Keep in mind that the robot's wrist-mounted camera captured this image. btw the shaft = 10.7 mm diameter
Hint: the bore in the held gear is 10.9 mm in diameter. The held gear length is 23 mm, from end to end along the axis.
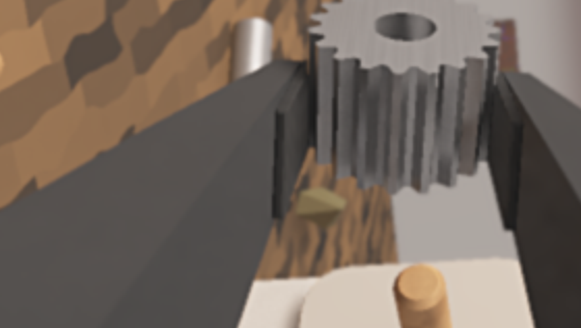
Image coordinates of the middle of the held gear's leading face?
(398, 140)
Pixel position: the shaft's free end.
(418, 282)
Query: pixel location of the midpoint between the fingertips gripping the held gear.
(399, 108)
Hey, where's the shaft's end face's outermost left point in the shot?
(398, 286)
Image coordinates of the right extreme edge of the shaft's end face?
(437, 278)
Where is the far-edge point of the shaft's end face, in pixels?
(415, 266)
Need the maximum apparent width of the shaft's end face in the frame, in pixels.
39
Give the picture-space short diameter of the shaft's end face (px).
33
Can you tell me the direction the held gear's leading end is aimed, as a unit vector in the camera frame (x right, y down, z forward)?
[-0.05, 0.91, 0.41]
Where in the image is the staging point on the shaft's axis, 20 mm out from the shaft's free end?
(406, 218)
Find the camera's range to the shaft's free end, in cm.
20.2 cm
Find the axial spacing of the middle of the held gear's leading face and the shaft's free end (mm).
35
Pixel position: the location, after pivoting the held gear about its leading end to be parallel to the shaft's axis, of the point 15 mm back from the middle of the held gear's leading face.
(388, 80)
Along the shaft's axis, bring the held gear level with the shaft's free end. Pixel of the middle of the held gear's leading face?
(419, 259)
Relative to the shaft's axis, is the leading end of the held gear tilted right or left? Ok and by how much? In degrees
11° left
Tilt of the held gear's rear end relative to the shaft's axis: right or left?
right
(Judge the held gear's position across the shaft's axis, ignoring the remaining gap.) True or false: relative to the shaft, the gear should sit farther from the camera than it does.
False
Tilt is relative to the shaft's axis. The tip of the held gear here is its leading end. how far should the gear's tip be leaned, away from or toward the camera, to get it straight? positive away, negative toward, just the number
+13°
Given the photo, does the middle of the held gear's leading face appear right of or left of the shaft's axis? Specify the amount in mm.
1 mm right
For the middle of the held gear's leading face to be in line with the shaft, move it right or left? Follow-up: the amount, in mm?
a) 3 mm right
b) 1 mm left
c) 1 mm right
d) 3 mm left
b
